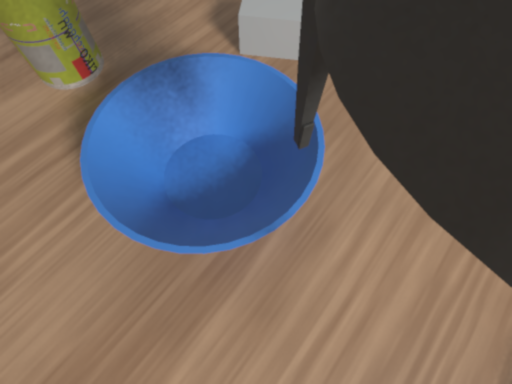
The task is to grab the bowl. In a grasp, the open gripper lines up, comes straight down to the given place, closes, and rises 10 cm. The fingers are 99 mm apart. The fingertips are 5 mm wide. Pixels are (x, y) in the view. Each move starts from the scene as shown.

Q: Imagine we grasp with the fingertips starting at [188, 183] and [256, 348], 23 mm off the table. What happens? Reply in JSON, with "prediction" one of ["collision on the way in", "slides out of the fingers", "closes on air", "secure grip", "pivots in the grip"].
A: {"prediction": "pivots in the grip"}

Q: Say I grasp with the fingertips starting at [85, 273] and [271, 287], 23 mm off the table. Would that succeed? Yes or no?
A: No
